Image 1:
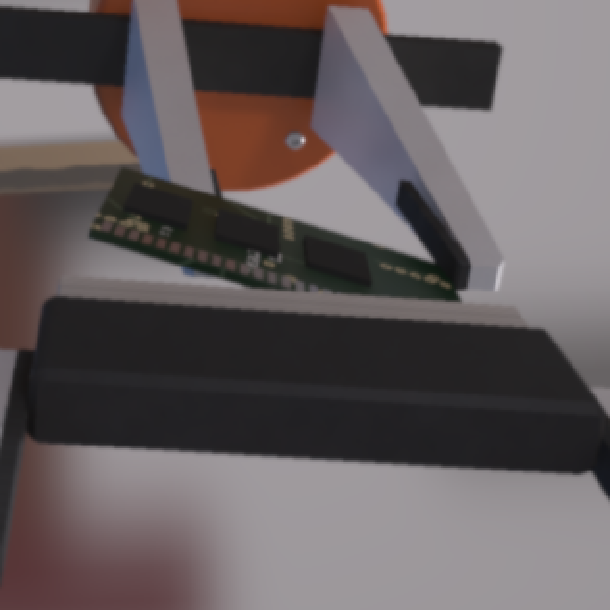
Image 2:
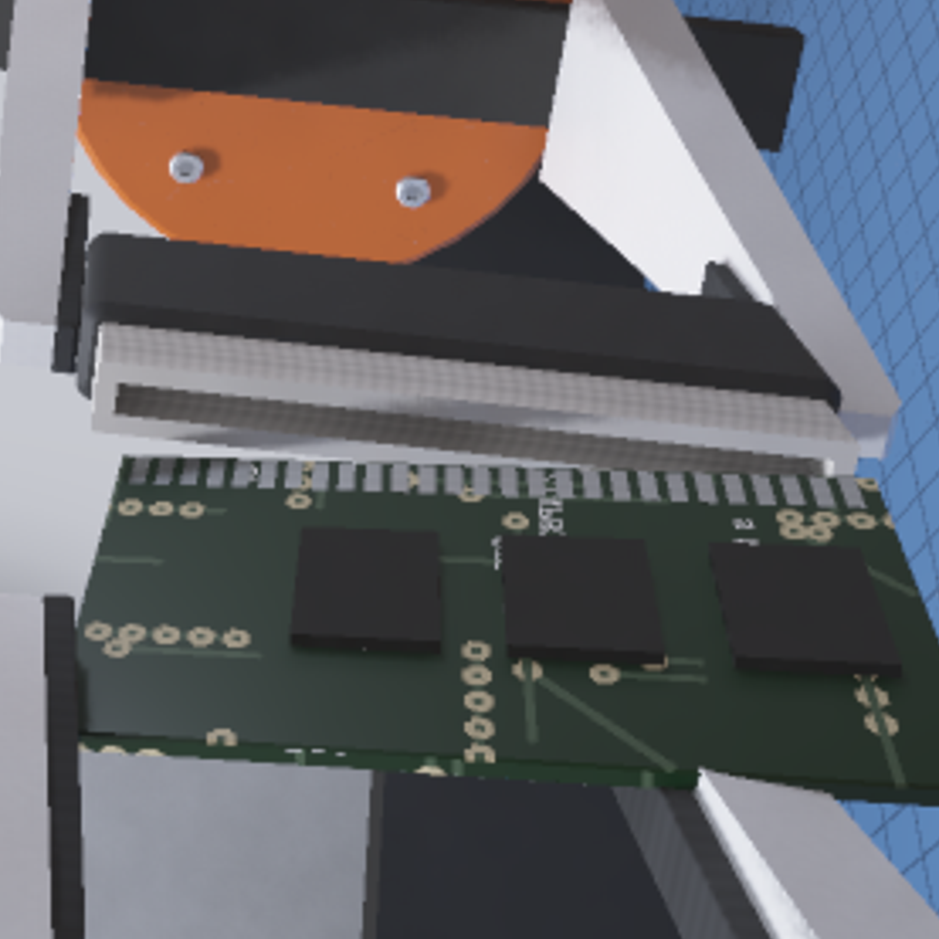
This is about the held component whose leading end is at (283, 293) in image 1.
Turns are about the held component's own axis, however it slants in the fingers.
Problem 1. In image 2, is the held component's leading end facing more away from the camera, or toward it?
away
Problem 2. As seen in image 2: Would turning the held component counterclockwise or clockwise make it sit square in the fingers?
clockwise
